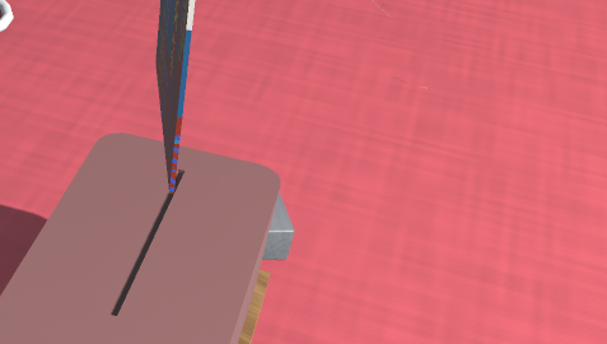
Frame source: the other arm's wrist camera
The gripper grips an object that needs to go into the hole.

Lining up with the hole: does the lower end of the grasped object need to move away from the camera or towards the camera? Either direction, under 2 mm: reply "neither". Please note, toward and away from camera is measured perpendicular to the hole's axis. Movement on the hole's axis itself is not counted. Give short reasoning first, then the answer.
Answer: Leading end at (163,120), hole at (150,235)
Gap along the axis ≈ 30.6 mm
Pushed straight in, it lands at (149,235)
Its miss has a component of 0.2 px away from the camera
Scale that way ≈ 2.81 px/mm
Offset = 0.2 / 2.81 = 0.1 mm
So: neither
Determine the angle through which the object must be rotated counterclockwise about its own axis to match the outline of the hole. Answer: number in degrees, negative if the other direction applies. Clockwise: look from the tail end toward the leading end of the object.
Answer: -19
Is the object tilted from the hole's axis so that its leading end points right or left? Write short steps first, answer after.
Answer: Leading end at (163,120)
20 mm back along its center line: (172,24)
If it were straight, that would be at (175,28)
The difference has a component of 3.0 px left
At about 5.34 px/mm, that's 3.0 / 5.34 = 0.6 mm
Its tail end leans asin(0.6 / 20) = 2° that way, so its leading end points right
So: Right
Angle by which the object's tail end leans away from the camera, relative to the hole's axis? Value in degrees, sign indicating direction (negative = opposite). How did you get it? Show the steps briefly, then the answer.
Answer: If it were straight, the object would be seen about 58° from end-on
It's seen about 62° from end-on
Its tail end leans 62 - 58 = 4° away from the camera, so its leading end points towards the camera
So: +4
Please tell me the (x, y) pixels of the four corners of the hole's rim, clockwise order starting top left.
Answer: (177,170), (184,172), (117,314), (110,312)
